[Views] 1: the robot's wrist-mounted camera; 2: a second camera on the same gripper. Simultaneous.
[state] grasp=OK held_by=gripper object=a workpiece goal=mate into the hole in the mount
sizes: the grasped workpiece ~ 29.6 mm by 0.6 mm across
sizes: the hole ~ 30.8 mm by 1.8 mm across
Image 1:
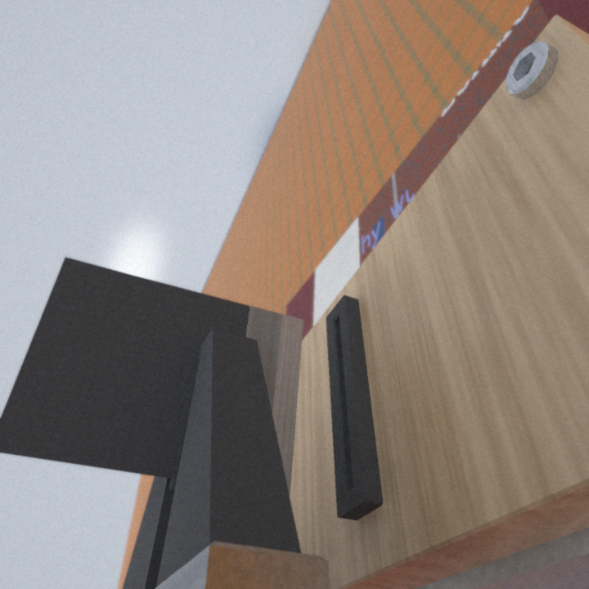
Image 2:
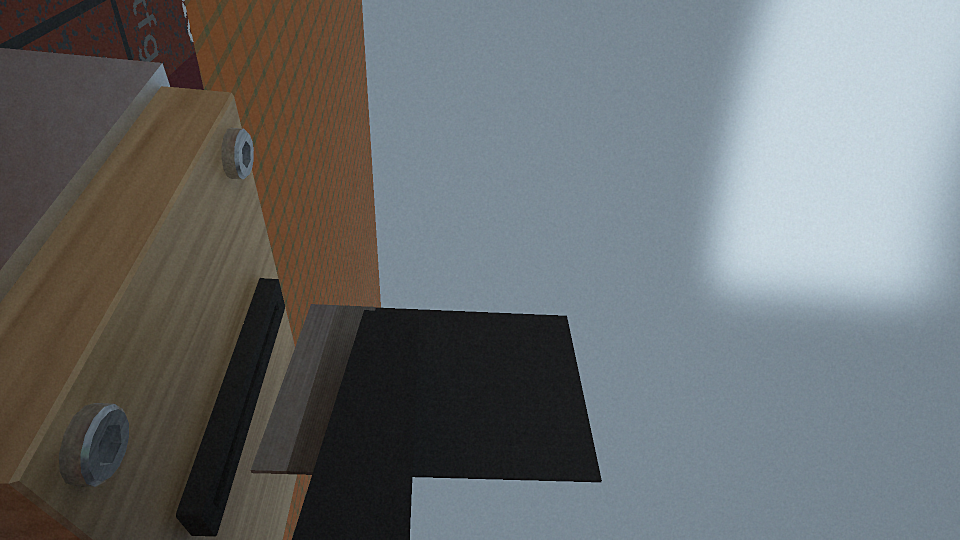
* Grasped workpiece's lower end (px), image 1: (296, 399)
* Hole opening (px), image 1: (341, 391)
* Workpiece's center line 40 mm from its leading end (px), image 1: (32, 343)
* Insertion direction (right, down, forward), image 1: [0.91, 0.28, 0.31]
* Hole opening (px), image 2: (251, 392)
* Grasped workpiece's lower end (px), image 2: (285, 375)
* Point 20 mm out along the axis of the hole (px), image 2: (394, 399)
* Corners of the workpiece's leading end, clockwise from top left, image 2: (309, 306), (310, 309), (253, 468), (252, 464)
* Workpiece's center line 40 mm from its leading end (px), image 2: (579, 386)
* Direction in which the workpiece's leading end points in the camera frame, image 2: [-1.00, -0.05, -0.05]
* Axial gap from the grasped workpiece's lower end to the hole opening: 5.6 mm
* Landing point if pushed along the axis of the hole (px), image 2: (243, 373)
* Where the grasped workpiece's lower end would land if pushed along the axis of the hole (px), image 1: (326, 406)

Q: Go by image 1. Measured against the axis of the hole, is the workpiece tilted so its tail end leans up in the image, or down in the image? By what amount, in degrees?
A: Down, 1°

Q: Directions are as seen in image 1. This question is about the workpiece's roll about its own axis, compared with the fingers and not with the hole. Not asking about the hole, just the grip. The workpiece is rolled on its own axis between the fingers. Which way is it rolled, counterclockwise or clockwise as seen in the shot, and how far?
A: Clockwise, 12°

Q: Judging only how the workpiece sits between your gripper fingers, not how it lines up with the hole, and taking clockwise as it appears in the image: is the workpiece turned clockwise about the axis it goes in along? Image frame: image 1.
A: Yes

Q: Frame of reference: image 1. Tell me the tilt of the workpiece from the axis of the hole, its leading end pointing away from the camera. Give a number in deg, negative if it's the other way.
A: -2

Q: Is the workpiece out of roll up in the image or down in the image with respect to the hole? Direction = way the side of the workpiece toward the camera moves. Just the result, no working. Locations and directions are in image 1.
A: Down

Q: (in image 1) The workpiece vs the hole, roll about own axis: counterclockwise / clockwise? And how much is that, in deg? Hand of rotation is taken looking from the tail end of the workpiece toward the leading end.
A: Clockwise, 12°

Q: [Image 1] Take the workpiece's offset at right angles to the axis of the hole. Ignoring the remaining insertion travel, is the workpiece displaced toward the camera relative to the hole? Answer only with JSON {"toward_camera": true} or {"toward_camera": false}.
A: {"toward_camera": false}

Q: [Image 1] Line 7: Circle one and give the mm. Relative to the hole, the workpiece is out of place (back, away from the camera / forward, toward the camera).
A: Back, away from the camera, 4.2 mm
